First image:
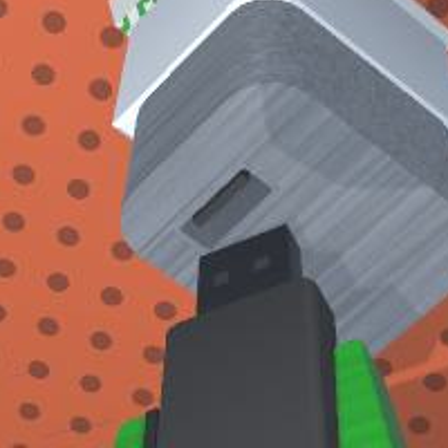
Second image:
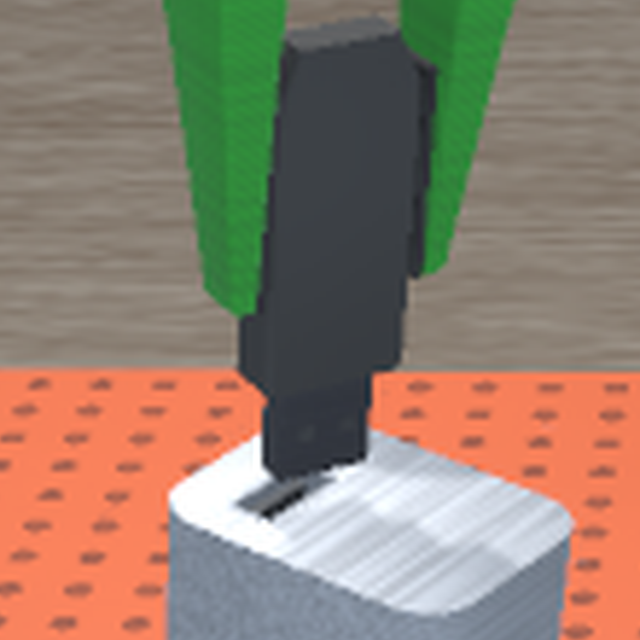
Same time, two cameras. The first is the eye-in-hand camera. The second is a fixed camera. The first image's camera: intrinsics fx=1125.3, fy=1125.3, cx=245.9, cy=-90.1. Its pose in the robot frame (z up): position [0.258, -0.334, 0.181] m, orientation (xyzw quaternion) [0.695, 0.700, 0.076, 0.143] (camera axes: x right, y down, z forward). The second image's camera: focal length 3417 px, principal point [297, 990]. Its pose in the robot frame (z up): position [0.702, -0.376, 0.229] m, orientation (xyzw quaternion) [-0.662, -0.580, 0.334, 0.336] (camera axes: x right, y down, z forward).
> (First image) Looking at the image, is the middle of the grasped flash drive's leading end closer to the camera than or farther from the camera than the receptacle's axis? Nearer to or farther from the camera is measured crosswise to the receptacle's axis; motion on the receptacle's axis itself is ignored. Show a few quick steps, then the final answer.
The first image: tip at [249, 252], receptacle at [225, 209]
The second image: tip at [314, 464], receptacle at [284, 492]
Let g be the gap along the axis, d the offset away from the first image's camera, and s the offset to the right in the first image
s ≈ 3.0 mm
In the first image it looks 5.1 mm out along the axis: 0.61 g + 0.79 d - 0.01 s = 5.1
In the second image it looks 3.3 mm out along the axis: 0.87 g - 0.49 d + 0.05 s = 3.3
Solving: g = 5.1 mm, d = 2.6 mm
So: farther
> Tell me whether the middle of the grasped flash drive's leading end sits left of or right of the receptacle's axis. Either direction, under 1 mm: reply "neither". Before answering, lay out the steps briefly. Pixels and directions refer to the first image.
Tip at [249, 252], receptacle at [225, 209]
Gap along the axis ≈ 5.1 mm
Pushed straight in, it lands at [249, 226]
Its miss has a component of 23.9 px right
Scale that way ≈ 7.87 px/mm
Offset = 23.9 / 7.87 = 3.0 mm
So: right
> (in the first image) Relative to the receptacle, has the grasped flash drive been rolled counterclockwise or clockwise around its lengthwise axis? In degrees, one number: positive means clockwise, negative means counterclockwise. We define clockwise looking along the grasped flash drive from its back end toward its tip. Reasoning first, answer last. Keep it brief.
Across its tip, its midline runs from [206, 269] to [294, 235]
Matched to the receptacle, that would run from [218, 281] to [282, 222]
So it's rolled about 23° clockwise
So: 23
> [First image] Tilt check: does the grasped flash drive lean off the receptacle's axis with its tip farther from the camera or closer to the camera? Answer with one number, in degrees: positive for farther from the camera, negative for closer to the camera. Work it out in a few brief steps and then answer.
If it were straight, the grasped flash drive would be seen about 40° from end-on
It's seen about 40° from end-on
Its back end leans 40 - 40 = 0°
So: 0
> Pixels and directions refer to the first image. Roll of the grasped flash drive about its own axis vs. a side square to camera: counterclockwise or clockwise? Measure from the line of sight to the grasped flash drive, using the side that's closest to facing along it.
counterclockwise
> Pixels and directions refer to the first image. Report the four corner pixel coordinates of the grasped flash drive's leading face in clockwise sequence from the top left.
[198, 256], [286, 222], [301, 249], [214, 282]
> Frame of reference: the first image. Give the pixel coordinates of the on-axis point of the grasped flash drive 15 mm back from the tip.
[250, 342]
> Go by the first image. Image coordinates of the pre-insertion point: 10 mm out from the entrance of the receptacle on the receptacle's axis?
[224, 262]
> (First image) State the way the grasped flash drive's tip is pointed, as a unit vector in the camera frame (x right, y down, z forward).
[0.00, -0.39, 0.92]
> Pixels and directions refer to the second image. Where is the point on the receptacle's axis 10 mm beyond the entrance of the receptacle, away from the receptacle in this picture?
[288, 415]
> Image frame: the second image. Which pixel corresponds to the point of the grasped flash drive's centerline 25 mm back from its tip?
[325, 265]
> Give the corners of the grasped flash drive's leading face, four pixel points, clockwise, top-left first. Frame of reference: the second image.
[259, 466], [348, 445], [368, 462], [279, 484]
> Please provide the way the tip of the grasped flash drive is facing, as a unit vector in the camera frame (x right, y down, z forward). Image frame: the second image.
[-0.05, 0.79, 0.61]
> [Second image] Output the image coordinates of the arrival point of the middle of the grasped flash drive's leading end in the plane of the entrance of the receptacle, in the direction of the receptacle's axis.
[311, 503]
